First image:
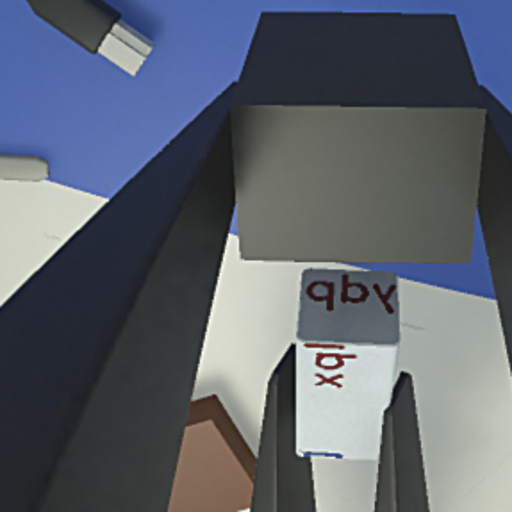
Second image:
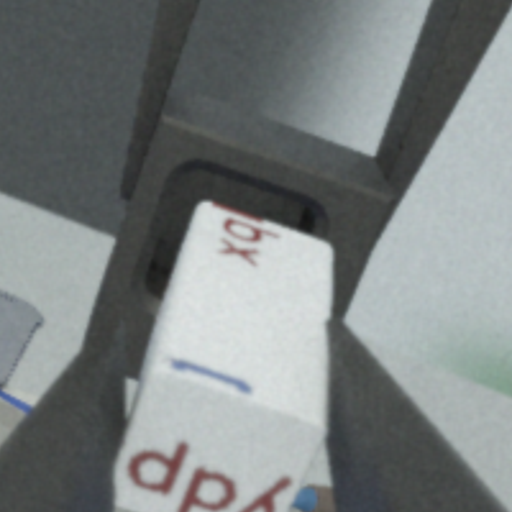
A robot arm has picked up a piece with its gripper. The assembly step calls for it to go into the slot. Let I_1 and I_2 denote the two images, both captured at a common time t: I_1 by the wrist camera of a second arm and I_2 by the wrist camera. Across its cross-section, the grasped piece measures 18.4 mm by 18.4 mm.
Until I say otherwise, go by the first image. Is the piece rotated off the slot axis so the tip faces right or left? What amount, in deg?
Right, 2 degrees

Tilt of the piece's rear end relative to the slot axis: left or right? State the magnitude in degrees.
Left, 2 degrees

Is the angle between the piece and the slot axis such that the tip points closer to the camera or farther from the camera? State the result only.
Closer

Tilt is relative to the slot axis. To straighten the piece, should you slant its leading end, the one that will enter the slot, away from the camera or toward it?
away

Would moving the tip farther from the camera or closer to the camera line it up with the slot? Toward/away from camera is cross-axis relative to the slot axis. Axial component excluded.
Farther

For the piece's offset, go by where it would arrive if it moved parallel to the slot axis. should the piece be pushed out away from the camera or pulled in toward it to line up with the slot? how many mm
pushed out away from the camera, 3.2 mm

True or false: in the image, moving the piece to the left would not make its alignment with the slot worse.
True

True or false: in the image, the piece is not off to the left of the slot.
True

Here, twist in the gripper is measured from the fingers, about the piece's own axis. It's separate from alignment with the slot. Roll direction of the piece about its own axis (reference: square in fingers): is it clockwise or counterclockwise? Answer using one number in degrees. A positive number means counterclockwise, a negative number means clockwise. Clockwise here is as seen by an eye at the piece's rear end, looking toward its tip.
-19
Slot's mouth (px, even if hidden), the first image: (345, 208)
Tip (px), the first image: (349, 305)
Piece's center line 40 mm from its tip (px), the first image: (340, 422)
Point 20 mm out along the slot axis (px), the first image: (344, 298)
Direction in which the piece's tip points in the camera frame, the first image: [0.05, -0.83, -0.55]
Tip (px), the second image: (244, 281)
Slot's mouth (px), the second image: (229, 256)
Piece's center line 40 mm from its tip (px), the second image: (213, 461)
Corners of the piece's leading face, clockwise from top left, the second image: (200, 197), (336, 245), (285, 359), (157, 315)
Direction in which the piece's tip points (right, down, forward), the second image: [0.10, -0.49, 0.86]
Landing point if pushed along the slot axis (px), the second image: (242, 238)
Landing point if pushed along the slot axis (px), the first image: (350, 219)

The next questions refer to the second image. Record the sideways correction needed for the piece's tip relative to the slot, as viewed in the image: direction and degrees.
Left, 6°

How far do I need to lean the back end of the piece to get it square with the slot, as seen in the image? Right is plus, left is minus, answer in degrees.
6°
